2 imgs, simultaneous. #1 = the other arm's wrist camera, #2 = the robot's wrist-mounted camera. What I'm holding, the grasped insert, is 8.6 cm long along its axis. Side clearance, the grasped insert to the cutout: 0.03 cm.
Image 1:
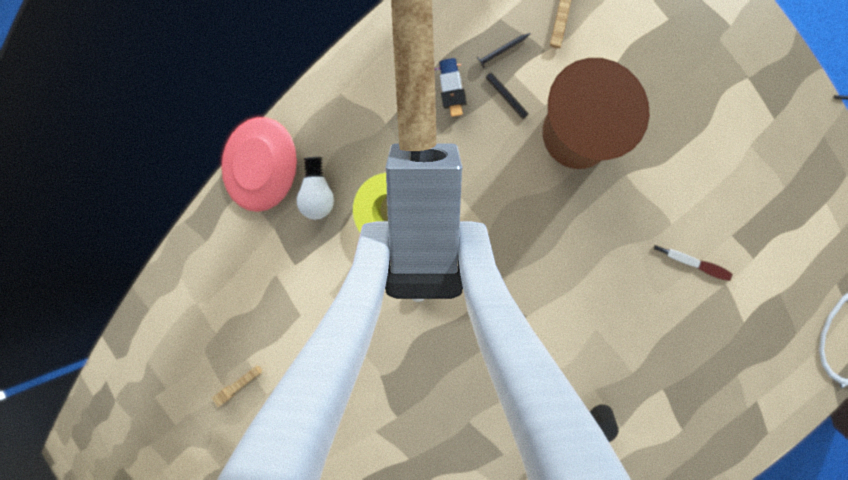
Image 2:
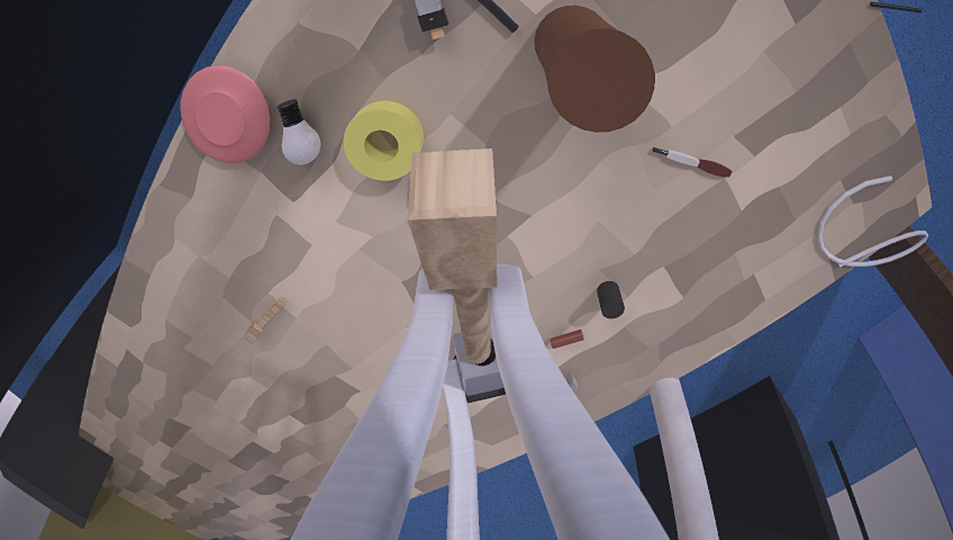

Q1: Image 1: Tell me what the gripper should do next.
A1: Swing the grasped insert's rear end 2° right, pivoting on its tip. Turn it 11° counterclockwise, as seen from its rear end. Shift the grasped insert 1.8 mm right. Then guide it straight in.
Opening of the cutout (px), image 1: (423, 153)
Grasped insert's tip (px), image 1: (415, 144)
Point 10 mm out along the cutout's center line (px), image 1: (423, 108)
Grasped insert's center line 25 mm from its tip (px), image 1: (410, 26)
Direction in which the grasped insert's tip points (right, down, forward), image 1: [0.04, 0.85, 0.52]
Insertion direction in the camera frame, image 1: [0.00, 0.86, 0.52]
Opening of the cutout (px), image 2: (481, 350)
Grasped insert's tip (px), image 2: (476, 349)
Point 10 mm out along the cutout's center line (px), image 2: (481, 340)
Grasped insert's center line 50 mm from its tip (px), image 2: (466, 281)
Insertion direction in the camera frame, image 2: [0.01, 0.45, 0.89]
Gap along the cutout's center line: 2.2 mm
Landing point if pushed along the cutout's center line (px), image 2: (476, 351)
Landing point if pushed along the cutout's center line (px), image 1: (415, 153)
